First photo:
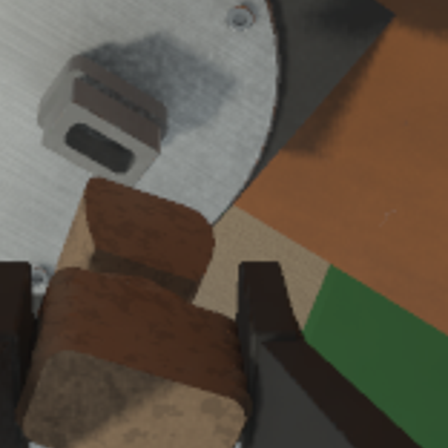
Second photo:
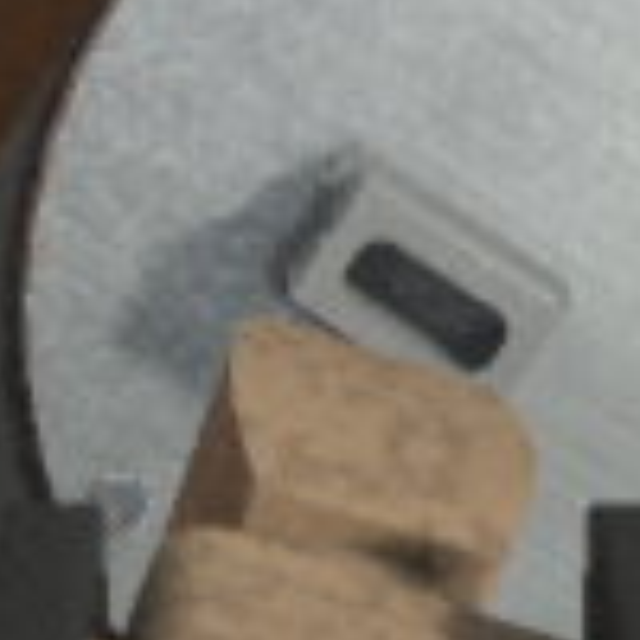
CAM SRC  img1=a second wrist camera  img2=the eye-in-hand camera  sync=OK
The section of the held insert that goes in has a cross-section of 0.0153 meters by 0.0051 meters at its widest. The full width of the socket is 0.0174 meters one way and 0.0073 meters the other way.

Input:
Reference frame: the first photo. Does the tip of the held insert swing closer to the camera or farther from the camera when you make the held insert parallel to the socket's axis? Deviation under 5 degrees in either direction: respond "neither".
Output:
Closer

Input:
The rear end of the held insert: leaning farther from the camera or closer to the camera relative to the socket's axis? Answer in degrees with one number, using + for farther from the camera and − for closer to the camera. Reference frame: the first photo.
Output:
-11
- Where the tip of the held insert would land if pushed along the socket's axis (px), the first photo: (136, 143)
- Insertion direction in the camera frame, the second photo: [-0.02, -0.23, 0.97]

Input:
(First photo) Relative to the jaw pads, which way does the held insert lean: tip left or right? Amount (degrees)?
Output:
0 degrees
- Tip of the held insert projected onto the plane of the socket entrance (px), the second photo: (342, 320)
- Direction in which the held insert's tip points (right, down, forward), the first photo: [0.00, -0.41, 0.91]
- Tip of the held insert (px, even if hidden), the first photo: (134, 199)

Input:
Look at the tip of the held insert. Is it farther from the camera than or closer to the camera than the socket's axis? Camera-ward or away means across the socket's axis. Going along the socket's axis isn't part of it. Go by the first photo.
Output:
Closer

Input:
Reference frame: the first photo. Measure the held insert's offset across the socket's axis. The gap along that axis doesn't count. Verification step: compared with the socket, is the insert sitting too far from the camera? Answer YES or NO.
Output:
NO
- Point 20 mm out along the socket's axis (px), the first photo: (96, 196)

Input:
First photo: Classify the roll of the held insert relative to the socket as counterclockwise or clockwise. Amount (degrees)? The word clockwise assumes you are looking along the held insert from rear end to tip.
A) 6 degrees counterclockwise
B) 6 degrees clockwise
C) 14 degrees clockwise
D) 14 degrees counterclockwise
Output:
D

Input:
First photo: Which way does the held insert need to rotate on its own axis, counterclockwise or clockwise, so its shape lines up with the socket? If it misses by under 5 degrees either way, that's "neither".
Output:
Clockwise
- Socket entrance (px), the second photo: (425, 306)

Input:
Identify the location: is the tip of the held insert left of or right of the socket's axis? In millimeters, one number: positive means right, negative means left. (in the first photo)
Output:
8.1

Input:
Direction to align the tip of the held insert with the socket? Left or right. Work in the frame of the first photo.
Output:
Left
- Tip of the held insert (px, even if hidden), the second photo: (347, 366)
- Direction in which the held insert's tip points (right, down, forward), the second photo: [0.00, -0.41, 0.91]

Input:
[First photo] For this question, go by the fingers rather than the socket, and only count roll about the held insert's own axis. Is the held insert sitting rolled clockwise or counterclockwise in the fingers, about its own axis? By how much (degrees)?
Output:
Clockwise, 20 degrees
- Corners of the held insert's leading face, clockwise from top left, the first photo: (108, 180), (166, 199), (159, 217), (101, 198)
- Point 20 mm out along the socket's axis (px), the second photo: (436, 344)
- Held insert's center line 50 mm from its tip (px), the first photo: (134, 310)
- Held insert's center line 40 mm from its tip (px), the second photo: (347, 565)
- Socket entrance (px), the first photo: (100, 148)

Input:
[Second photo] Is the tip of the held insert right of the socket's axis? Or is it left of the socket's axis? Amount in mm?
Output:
Left, 8.2 mm

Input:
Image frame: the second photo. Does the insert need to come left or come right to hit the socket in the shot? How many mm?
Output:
Right, 8.2 mm

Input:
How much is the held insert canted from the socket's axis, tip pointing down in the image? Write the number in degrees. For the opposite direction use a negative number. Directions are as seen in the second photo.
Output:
-11

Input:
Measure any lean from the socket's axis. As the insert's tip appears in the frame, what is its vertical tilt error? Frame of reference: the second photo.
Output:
Tip tilted up
